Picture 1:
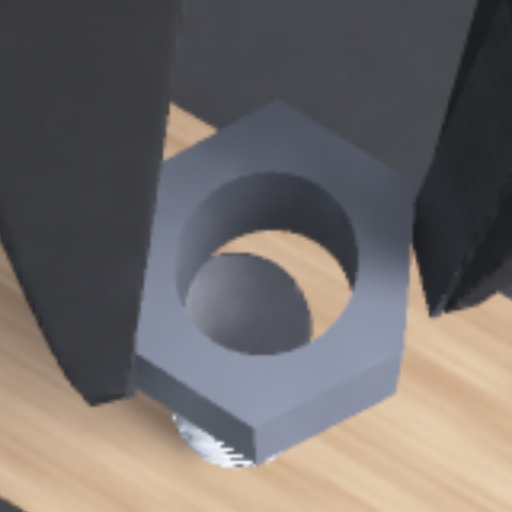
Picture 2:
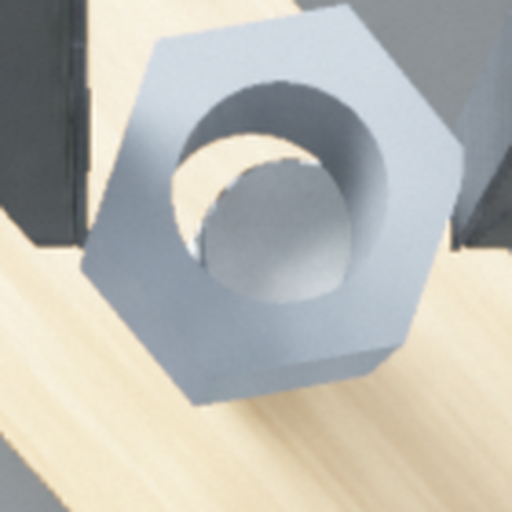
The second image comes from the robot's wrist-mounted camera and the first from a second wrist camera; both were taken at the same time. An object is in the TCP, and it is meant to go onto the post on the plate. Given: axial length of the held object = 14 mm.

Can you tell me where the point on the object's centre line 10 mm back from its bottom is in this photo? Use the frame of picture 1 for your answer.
(266, 278)
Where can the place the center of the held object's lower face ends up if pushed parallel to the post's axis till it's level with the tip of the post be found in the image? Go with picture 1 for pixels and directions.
(268, 321)
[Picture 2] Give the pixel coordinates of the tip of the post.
(290, 249)
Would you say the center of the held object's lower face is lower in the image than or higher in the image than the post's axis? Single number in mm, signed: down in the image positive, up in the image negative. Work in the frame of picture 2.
-0.4
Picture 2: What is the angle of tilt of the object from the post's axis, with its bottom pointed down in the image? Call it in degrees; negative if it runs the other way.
0
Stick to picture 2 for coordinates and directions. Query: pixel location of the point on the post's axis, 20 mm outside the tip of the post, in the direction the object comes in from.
(339, 182)
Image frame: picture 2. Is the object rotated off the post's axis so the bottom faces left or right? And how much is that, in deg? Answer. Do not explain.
0°
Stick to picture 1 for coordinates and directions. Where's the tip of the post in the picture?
(232, 327)
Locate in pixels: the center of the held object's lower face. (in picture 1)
(268, 315)
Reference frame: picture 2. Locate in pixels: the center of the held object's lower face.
(252, 237)
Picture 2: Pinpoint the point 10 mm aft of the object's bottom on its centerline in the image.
(273, 205)
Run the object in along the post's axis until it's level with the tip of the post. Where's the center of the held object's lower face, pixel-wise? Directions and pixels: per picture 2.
(248, 243)
